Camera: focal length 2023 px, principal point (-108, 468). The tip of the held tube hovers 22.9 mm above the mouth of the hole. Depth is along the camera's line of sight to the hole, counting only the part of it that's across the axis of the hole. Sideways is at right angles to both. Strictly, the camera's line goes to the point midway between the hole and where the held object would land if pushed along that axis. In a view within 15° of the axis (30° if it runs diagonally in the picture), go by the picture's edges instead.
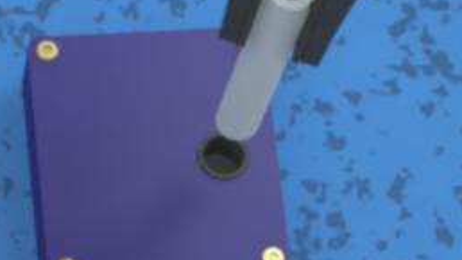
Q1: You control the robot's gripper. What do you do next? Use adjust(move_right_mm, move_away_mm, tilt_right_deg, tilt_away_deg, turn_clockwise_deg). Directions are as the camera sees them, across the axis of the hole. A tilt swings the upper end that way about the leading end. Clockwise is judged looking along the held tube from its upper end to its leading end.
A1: adjust(0.1, 0.1, 0, 0, 0)
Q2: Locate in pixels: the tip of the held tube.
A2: (237, 120)
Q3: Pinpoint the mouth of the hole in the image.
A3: (223, 155)
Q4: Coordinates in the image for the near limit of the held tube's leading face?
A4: (230, 138)
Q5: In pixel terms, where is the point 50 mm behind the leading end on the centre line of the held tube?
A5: (272, 35)
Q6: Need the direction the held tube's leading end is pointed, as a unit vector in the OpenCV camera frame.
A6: [-0.02, 0.28, 0.96]
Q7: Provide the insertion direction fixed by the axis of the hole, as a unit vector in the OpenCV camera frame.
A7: [-0.02, 0.28, 0.96]
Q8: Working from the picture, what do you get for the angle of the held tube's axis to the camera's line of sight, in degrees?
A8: 27.9 degrees
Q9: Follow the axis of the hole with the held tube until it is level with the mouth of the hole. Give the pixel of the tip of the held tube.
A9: (223, 155)
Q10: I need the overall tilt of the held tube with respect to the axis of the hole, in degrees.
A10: 0.2 degrees
